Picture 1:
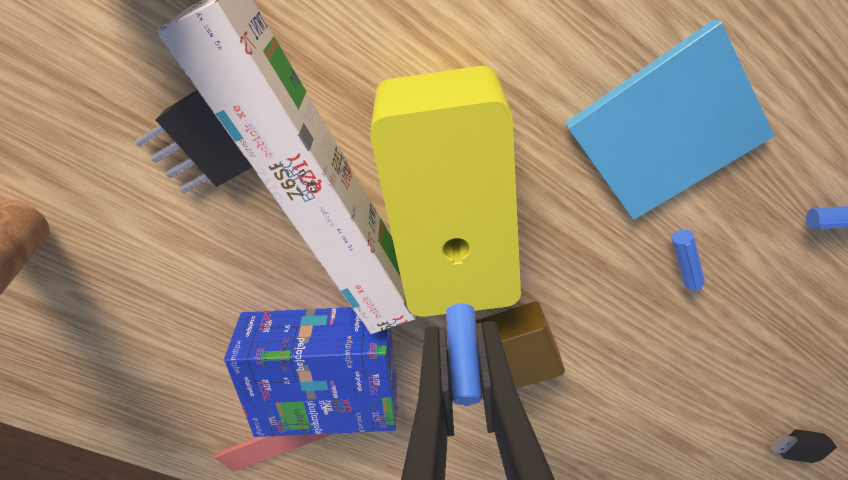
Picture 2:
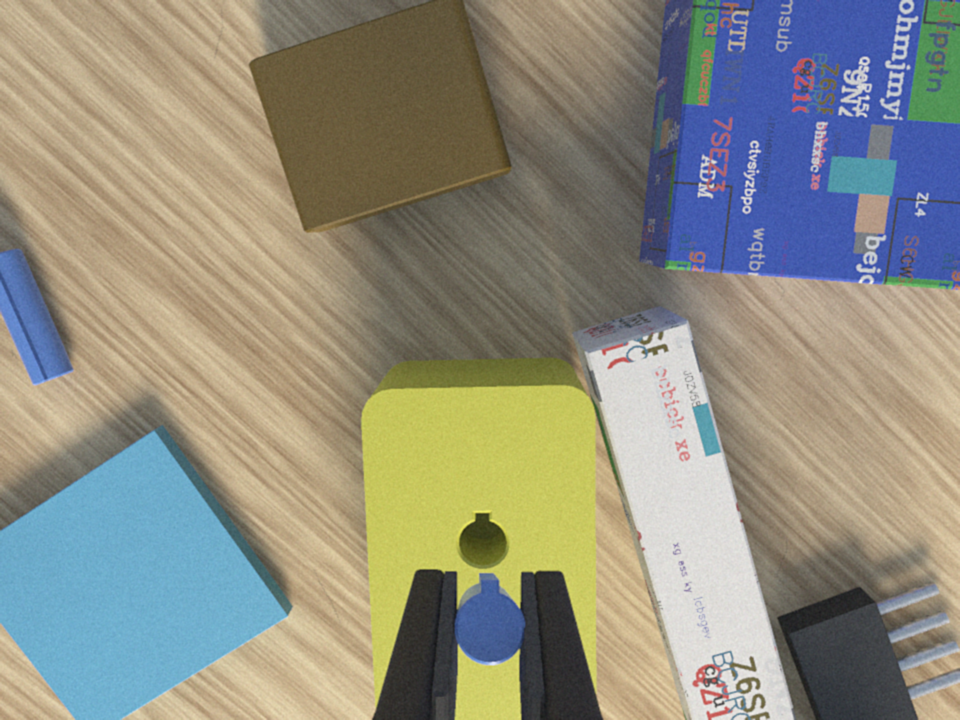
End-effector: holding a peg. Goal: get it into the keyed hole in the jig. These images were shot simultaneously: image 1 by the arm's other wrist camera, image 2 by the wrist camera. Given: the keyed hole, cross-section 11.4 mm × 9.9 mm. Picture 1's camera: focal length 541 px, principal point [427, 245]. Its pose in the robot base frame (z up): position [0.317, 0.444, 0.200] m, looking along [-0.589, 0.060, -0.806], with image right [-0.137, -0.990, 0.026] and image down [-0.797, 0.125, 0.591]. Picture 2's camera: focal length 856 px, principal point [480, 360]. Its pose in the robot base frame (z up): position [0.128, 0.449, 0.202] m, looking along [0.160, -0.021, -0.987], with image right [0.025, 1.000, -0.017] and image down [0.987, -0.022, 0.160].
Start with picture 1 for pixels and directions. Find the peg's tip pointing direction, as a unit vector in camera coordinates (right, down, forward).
[-0.04, -0.85, 0.53]

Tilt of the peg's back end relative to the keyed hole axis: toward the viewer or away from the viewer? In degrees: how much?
21° away

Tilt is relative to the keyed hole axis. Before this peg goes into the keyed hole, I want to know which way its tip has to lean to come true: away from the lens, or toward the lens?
Away from the lens

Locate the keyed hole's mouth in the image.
[456, 249]

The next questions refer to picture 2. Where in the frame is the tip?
[485, 610]

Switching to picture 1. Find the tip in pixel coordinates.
[460, 309]

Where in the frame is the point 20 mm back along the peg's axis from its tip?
[464, 366]

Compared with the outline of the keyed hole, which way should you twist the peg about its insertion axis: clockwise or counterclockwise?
Twist it counterclockwise.

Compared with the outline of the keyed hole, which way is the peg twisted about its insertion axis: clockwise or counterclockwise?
It's twisted clockwise.

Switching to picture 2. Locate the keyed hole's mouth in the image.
[482, 543]

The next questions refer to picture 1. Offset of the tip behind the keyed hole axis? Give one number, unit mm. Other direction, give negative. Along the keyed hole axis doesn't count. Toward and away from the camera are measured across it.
0.7

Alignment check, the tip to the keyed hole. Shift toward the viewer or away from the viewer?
Toward

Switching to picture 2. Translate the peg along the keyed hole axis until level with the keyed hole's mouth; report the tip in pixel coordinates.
[487, 540]

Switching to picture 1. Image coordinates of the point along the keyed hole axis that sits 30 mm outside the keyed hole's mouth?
[462, 302]

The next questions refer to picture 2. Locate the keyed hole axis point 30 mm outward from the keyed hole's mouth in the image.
[480, 609]

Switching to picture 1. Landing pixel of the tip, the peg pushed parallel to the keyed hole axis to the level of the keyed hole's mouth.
[453, 251]

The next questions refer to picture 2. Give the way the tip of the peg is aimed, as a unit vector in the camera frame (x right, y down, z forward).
[-0.01, 0.21, 0.98]

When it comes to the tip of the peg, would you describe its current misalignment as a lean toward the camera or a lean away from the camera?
Away

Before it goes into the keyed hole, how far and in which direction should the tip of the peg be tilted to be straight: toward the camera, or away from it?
21° toward the camera
